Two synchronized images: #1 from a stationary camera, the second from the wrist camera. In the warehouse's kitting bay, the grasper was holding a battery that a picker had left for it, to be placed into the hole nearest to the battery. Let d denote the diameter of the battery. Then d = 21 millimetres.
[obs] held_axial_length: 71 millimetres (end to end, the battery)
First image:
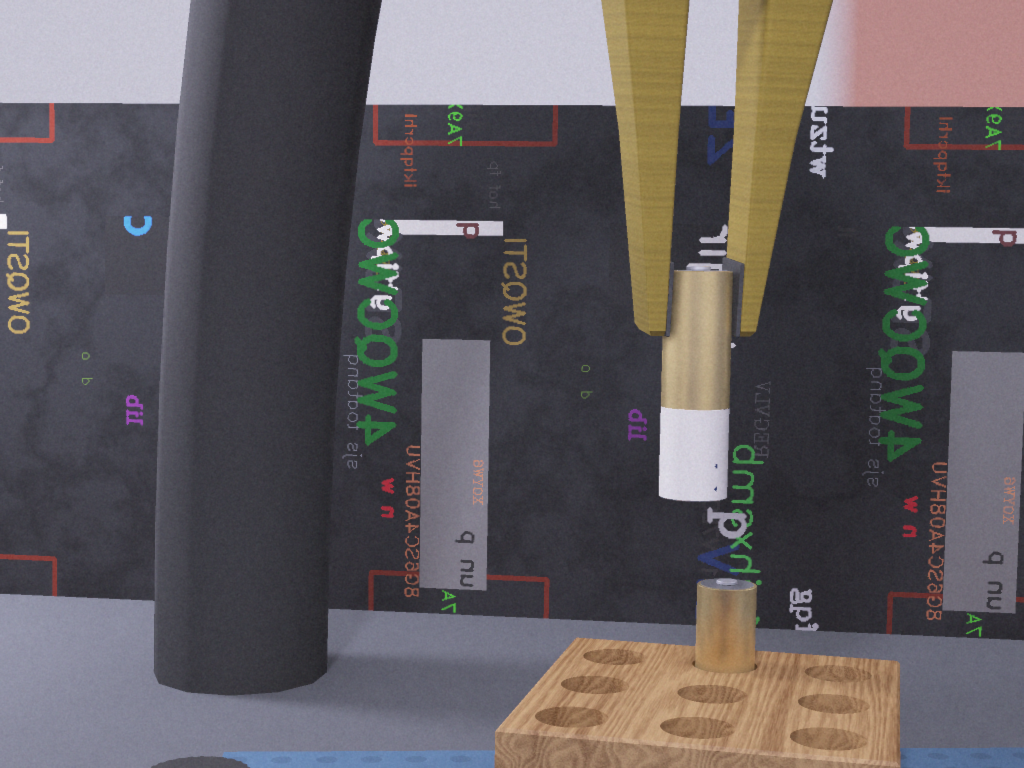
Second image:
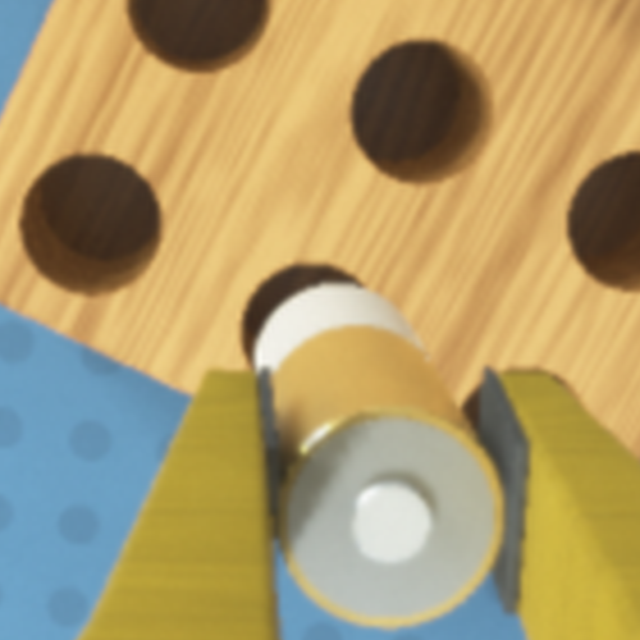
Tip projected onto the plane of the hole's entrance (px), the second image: [307, 280]
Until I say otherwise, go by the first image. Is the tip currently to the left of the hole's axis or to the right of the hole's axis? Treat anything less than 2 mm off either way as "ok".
Left
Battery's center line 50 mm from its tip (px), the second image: [371, 464]
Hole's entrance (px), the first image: [697, 727]
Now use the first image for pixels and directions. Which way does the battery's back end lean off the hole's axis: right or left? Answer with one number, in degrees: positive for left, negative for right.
0
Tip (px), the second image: [337, 366]
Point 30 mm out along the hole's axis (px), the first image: [700, 631]
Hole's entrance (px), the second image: [310, 331]
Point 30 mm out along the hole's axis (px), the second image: [321, 368]
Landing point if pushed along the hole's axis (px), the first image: [687, 719]
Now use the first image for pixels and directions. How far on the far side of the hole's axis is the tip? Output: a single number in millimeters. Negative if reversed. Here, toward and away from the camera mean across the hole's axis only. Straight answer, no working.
+7.9
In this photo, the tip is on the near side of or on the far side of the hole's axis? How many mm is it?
Far side, 7.9 mm
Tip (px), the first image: [692, 497]
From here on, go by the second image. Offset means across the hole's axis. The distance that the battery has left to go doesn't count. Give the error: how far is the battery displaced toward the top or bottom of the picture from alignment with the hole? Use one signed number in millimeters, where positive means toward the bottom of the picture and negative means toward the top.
-8.5 mm
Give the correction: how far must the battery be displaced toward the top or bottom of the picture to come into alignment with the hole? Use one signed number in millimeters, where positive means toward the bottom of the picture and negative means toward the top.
+8.5 mm
